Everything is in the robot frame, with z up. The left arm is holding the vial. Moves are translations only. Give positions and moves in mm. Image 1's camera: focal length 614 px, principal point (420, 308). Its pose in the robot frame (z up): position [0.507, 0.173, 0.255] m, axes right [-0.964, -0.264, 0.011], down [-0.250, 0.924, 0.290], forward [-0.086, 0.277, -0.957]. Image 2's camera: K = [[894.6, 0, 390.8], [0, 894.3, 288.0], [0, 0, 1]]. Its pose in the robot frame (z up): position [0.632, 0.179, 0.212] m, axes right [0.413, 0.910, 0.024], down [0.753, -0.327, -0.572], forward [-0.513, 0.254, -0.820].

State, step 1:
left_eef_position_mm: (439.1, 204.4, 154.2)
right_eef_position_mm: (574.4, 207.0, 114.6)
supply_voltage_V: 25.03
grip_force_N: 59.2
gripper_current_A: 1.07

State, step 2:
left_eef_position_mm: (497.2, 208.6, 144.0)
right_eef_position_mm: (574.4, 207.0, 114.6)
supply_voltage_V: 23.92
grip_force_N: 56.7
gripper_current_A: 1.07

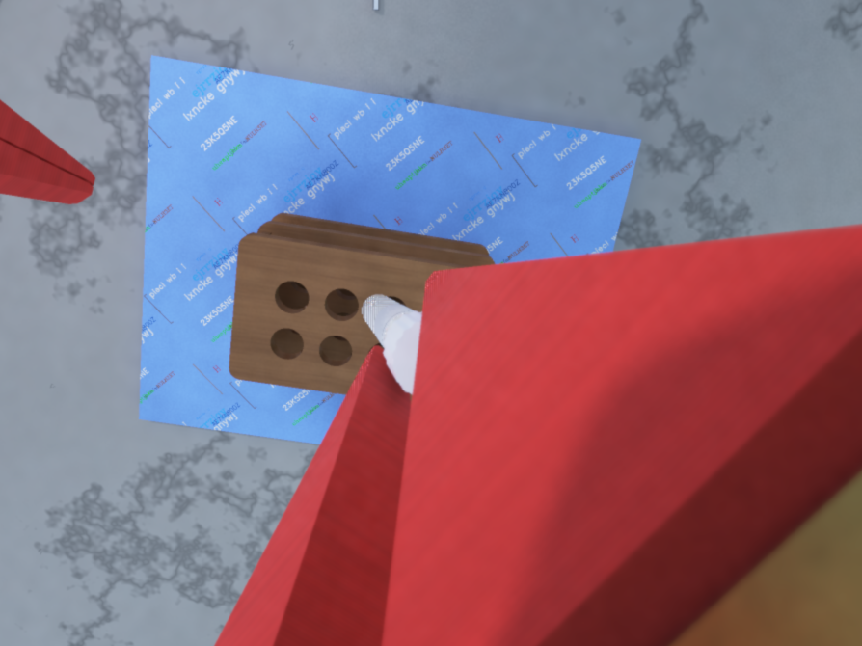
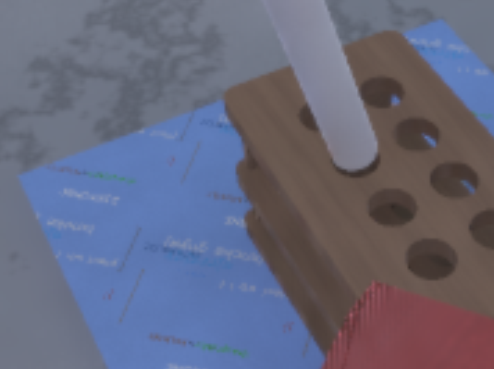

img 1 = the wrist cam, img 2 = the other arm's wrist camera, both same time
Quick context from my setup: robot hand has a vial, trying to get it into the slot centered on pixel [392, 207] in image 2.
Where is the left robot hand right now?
(497.2, 208.6, 144.0)

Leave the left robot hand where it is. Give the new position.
(497.2, 208.6, 144.0)

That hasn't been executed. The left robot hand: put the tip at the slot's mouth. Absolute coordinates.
(509.3, 212.1, 137.1)
